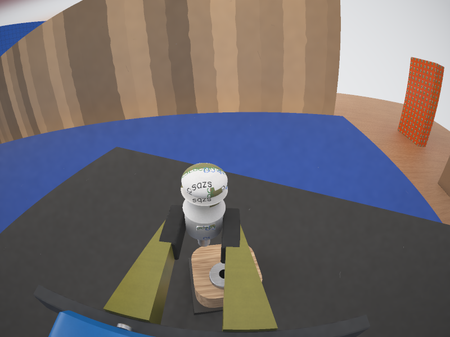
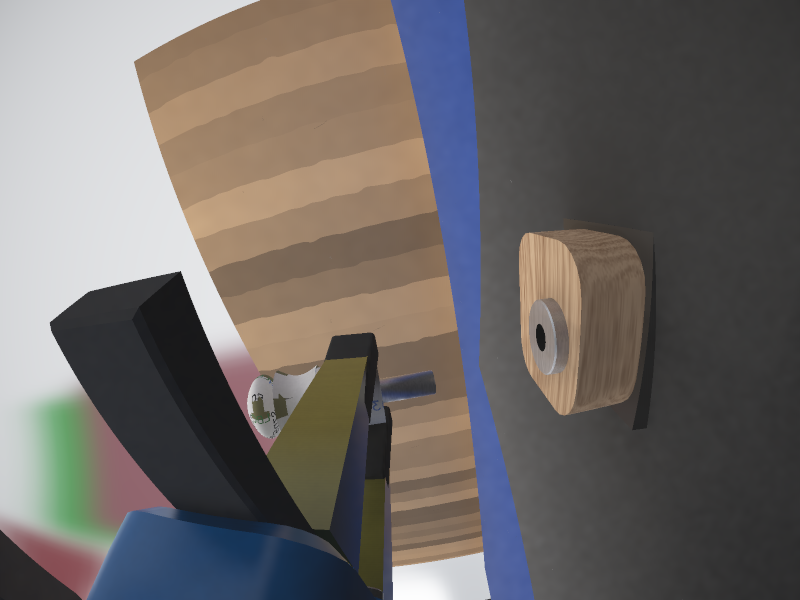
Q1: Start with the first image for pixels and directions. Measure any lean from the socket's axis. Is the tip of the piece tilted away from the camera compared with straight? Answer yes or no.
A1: yes

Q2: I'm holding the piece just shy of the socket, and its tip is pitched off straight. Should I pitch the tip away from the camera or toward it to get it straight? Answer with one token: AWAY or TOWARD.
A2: TOWARD

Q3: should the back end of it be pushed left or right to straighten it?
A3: left

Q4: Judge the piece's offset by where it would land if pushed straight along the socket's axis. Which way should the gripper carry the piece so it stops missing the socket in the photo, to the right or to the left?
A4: It should carry it to the right.

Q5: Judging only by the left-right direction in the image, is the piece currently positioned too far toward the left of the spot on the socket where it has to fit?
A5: Yes

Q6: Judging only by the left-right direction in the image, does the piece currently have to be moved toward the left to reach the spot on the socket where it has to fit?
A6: No

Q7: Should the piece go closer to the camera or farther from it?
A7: Closer
